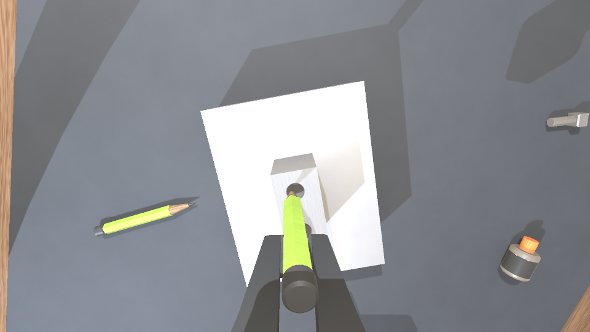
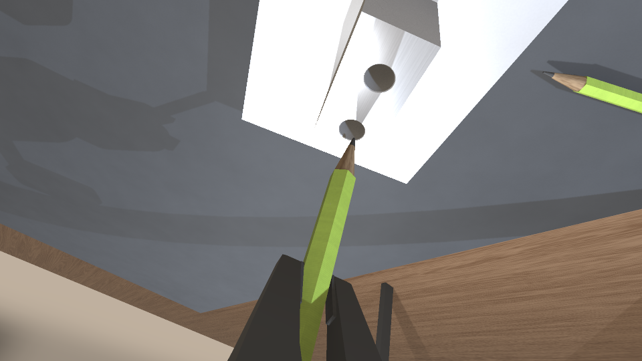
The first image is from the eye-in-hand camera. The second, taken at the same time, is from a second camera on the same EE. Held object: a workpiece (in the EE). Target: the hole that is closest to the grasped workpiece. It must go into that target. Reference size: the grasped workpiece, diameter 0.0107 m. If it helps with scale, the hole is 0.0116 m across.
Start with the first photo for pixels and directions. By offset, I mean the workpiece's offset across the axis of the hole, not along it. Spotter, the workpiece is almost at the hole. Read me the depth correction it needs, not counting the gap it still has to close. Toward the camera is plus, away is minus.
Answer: -1.6 mm

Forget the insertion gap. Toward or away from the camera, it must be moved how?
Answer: Away from the camera

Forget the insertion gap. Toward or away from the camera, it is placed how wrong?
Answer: Too much toward the camera

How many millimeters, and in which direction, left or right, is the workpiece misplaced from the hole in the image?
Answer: 2.5 mm, left

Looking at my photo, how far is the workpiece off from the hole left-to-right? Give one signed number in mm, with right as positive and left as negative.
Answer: -2.5 mm

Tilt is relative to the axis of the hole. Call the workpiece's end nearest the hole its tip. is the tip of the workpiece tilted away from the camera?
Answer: yes

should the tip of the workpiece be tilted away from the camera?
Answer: no

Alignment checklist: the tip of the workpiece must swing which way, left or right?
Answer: right
